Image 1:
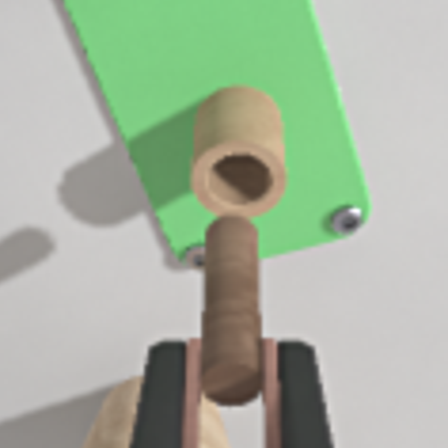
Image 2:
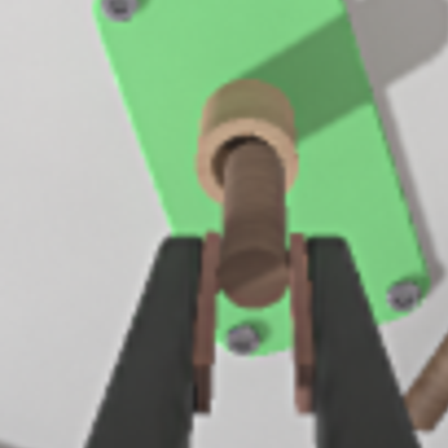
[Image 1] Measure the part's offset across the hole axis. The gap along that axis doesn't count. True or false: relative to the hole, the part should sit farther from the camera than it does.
False

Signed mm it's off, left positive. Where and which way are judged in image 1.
1.3 mm
